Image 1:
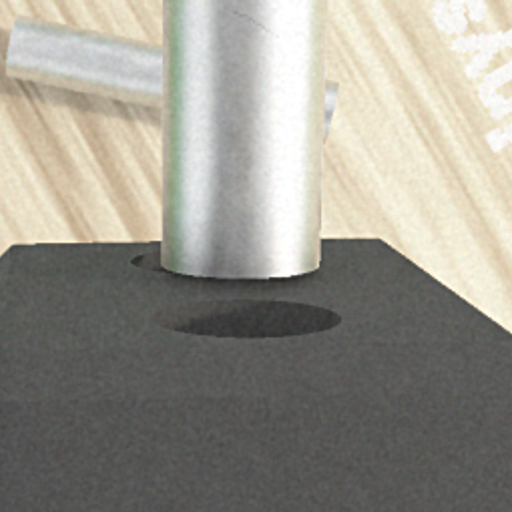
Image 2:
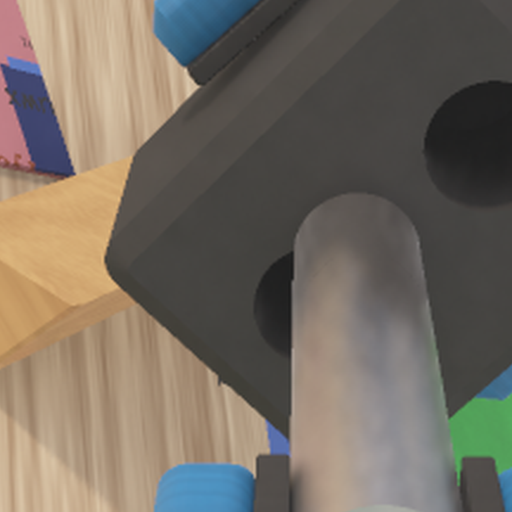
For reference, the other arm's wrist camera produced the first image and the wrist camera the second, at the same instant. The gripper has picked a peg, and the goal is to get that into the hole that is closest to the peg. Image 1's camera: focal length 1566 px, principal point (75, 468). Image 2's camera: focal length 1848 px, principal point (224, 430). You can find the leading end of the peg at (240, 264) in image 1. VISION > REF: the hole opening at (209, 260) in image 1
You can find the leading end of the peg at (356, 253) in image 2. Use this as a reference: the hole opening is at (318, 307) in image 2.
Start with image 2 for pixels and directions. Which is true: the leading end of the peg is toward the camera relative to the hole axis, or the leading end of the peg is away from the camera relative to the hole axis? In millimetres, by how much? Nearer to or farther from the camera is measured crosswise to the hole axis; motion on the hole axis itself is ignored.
5 mm toward

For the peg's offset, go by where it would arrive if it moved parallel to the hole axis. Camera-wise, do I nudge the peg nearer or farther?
farther

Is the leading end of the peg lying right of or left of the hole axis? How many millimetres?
4 mm right

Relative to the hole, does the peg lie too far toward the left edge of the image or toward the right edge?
It lies too far toward the right edge.

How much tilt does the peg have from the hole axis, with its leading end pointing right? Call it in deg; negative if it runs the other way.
0.0
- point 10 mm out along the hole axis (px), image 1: (210, 128)
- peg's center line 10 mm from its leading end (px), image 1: (242, 124)
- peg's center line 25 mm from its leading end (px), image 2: (364, 360)
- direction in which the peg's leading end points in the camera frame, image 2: [0.04, -0.43, 0.90]
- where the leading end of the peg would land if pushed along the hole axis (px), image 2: (356, 250)
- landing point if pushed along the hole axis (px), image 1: (239, 275)
